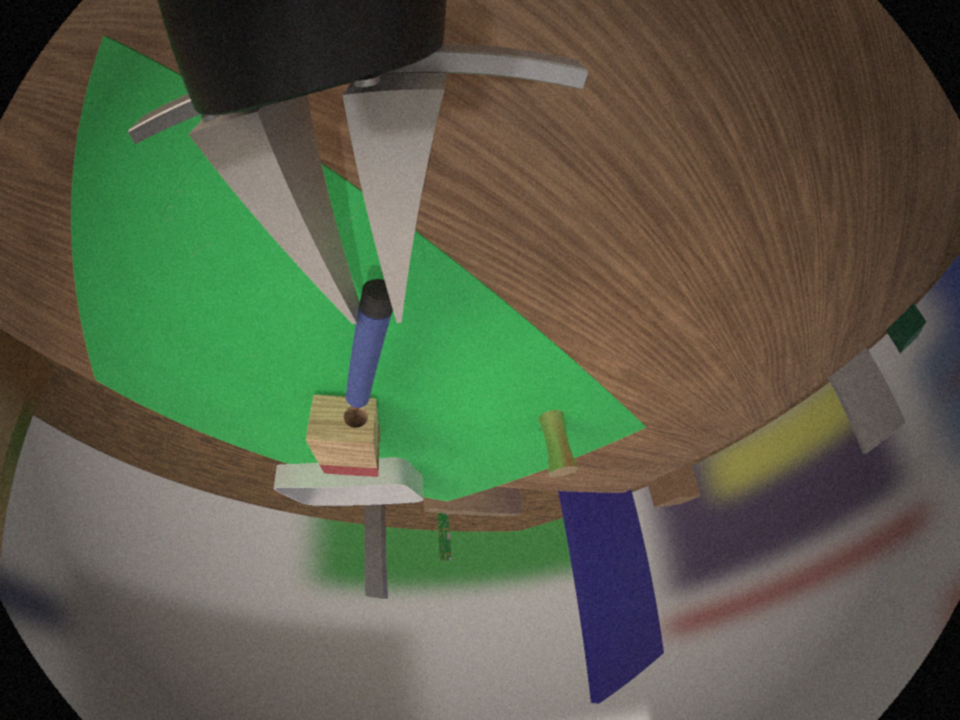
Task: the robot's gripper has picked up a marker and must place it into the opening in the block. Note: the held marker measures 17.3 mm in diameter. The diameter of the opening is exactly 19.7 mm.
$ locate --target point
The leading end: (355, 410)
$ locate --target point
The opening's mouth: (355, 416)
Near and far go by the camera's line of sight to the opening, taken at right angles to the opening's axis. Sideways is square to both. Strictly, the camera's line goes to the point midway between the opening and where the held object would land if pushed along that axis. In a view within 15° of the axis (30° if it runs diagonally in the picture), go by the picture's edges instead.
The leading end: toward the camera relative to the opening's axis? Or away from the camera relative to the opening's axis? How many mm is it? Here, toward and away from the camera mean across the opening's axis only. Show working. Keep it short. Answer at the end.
Leading end at (355, 410), opening at (355, 416)
Gap along the axis ≈ 7.6 mm
Pushed straight in, it lands at (356, 415)
Its miss has a component of 1.0 px away from the camera
Scale that way ≈ 1.14 px/mm
Offset = 1.0 / 1.14 = 0.9 mm
So: away, 0.9 mm
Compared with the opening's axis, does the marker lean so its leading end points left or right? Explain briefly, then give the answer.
Leading end at (355, 410)
50 mm back along its center line: (361, 374)
If it were straight, that would be at (348, 372)
The difference has a component of 12.5 px right
At about 1.55 px/mm, that's 12.5 / 1.55 = 8.1 mm
Its rear end leans asin(8.1 / 50) = 9° that way, so its leading end points left
So: left
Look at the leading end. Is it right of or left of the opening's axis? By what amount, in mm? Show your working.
Leading end at (355, 410), opening at (355, 416)
Gap along the axis ≈ 7.6 mm
Pushed straight in, it lands at (356, 415)
Its miss has a component of 0.4 px right
Scale that way ≈ 1.27 px/mm
Offset = 0.4 / 1.27 = 0.3 mm
So: right, 0.3 mm
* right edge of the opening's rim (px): (368, 414)
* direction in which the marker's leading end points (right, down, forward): [-0.39, 0.59, 0.71]
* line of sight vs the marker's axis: 28°
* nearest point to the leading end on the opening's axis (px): (354, 411)
